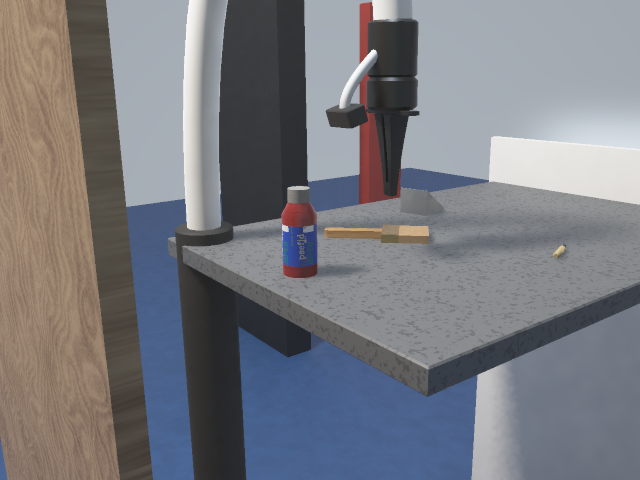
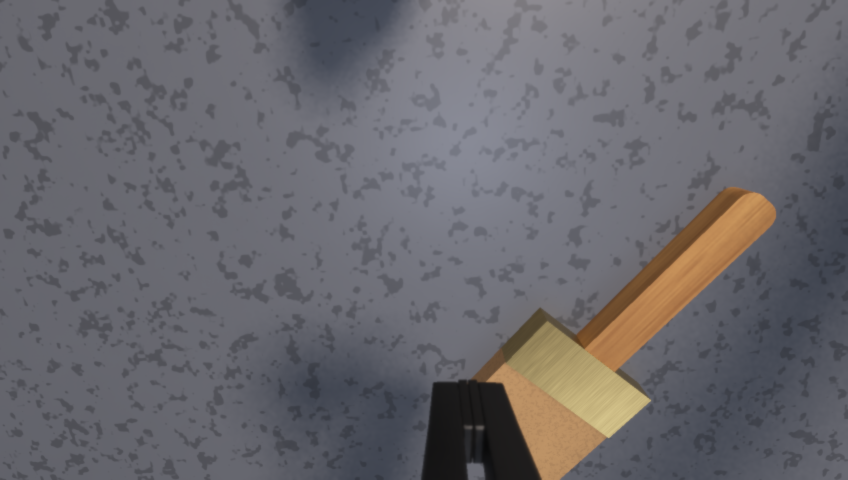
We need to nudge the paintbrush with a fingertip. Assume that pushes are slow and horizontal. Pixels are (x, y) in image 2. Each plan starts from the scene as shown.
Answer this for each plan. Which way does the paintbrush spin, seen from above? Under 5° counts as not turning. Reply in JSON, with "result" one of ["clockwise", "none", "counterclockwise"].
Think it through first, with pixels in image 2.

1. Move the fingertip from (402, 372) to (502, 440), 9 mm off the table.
Center of mass: (580, 367)
Looking along the push, its line passes 51 mm right of the center of mass.
Pushing on the right turns it counterclockwise.
Answer: {"result": "counterclockwise"}

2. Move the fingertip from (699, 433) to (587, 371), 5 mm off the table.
Center of mass: (580, 367)
The line of the push goes through the center of mass.
That leaves almost no lever to turn it.
Answer: {"result": "none"}
